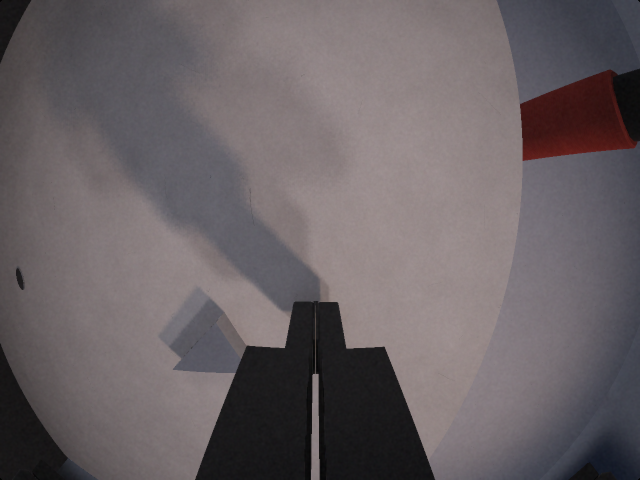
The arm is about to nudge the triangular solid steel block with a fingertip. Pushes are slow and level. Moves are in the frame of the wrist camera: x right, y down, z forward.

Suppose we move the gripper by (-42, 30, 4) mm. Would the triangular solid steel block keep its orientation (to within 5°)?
No

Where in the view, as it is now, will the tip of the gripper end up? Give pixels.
(240, 361)

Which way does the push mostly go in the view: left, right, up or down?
left

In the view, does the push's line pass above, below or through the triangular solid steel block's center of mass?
Below it
